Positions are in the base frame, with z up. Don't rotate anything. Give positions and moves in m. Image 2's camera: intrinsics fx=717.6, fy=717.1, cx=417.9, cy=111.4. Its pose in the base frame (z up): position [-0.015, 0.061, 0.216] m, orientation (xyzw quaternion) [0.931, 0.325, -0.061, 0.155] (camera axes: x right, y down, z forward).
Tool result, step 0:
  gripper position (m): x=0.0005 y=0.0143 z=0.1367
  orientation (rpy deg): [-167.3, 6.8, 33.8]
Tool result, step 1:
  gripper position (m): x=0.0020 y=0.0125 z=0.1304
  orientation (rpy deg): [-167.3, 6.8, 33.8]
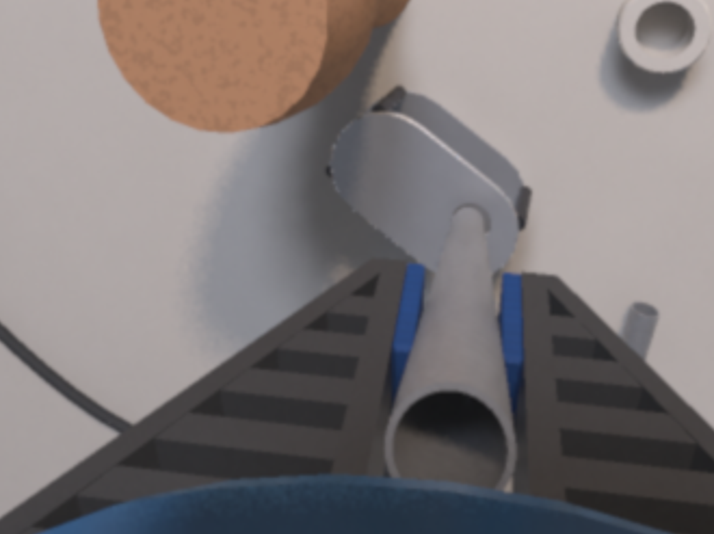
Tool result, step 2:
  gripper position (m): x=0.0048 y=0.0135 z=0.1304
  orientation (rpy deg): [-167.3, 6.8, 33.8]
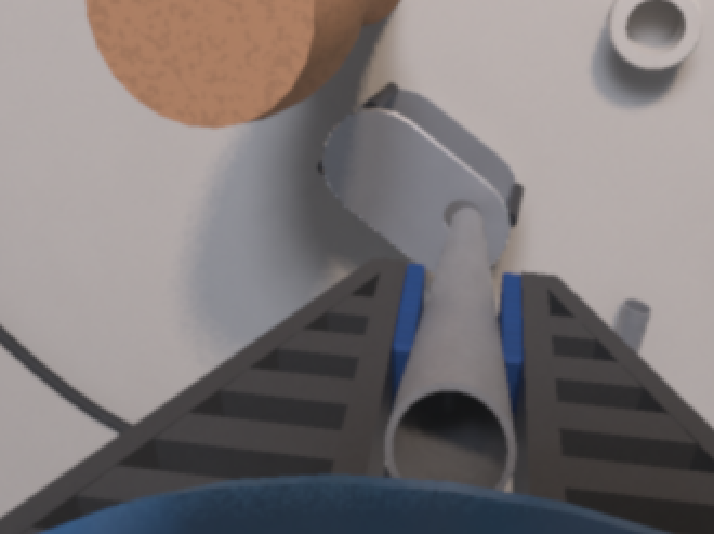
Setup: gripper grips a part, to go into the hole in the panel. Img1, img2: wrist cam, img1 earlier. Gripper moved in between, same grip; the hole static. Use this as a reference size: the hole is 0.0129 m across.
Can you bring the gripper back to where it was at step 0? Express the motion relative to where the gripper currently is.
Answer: x=-0.0043 y=0.0008 z=0.0063
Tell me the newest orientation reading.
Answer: [-167.3, 6.8, 33.8]
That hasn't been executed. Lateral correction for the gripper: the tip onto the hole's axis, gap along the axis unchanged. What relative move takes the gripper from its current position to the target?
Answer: x=-0.0012 y=-0.0025 z=0.0000
